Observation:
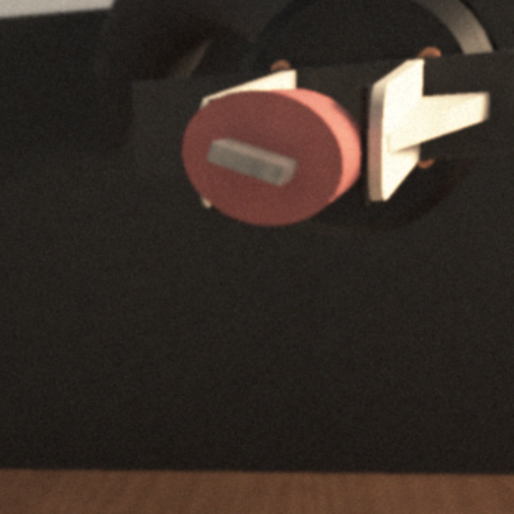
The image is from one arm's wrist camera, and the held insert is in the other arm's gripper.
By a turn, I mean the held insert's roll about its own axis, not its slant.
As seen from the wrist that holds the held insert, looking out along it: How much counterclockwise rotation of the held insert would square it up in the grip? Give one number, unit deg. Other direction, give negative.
-21
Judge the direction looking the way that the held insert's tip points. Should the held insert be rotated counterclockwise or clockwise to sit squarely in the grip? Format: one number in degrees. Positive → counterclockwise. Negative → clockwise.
-21
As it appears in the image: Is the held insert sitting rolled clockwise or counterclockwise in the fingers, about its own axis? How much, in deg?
Clockwise, 21 deg
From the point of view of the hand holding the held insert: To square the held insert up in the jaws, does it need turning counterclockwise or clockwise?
Clockwise
